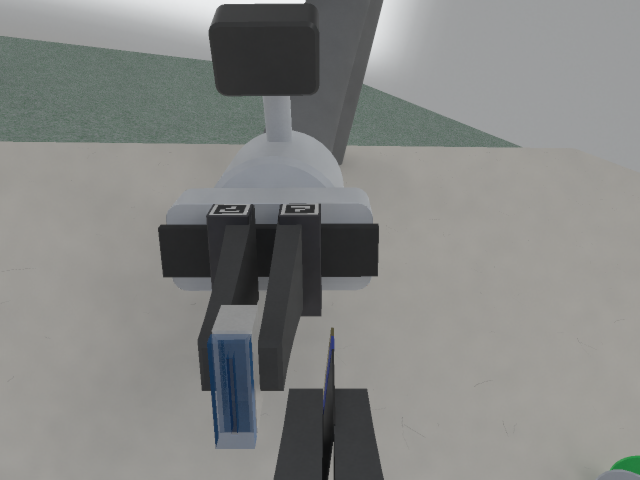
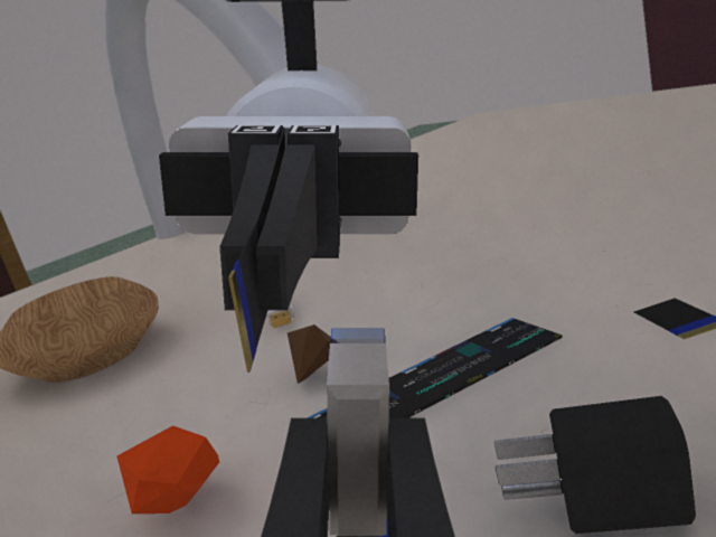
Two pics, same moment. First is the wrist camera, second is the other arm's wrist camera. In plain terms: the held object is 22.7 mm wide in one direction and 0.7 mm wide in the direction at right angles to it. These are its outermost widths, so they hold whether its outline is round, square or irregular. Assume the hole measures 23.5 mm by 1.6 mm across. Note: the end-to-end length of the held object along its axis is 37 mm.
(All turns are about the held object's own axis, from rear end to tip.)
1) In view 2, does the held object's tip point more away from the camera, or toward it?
Toward
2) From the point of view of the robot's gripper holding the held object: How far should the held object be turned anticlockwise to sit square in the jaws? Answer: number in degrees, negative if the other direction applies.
6.5
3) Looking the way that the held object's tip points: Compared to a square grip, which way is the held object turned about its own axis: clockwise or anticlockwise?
Clockwise
